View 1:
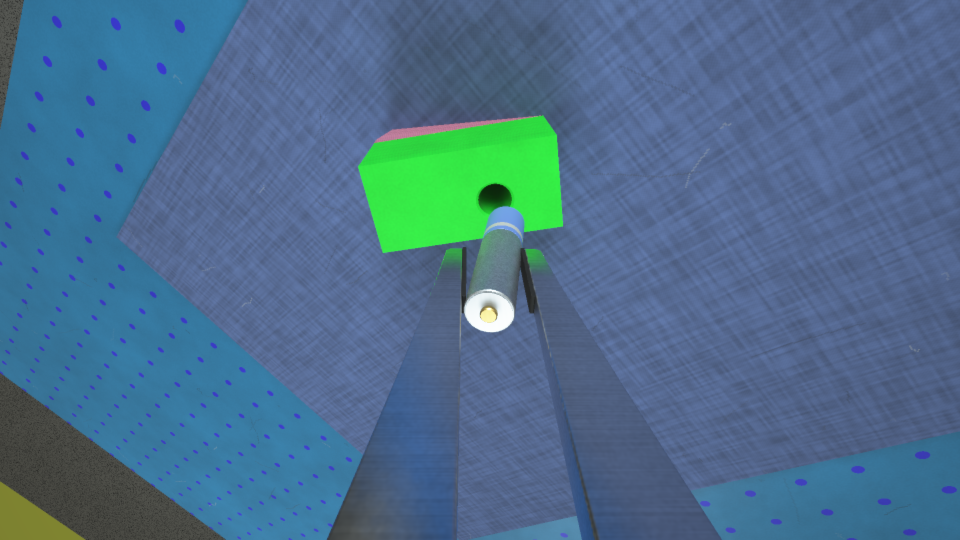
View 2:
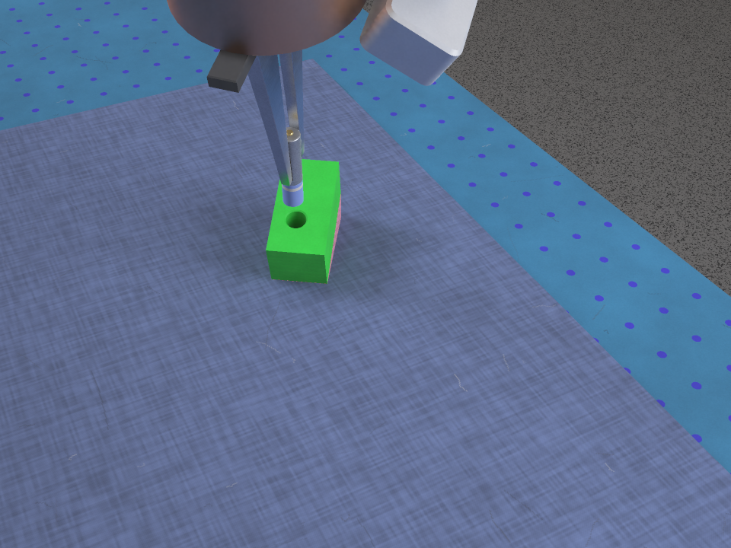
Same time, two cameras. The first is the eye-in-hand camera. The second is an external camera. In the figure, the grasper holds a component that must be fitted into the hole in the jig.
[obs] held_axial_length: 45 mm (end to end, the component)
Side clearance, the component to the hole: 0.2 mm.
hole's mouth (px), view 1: (495, 200)
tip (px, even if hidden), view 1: (506, 223)
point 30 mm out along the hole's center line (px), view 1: (501, 242)
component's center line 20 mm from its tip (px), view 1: (499, 256)
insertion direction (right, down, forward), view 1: [-0.01, -0.49, 0.87]
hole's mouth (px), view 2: (295, 219)
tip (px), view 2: (293, 200)
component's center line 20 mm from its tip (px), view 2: (291, 171)
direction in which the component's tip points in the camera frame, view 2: [-0.02, 0.65, 0.76]
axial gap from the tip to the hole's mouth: 20 mm
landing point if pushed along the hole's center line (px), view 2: (296, 222)
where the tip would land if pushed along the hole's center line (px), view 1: (501, 198)

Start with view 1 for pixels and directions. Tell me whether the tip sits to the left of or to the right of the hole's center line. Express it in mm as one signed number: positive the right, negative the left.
2

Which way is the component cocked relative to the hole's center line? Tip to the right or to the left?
right

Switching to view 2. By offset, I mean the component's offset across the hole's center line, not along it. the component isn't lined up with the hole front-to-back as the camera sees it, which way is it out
forward, toward the camera

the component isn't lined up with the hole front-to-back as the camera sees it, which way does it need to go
back, away from the camera
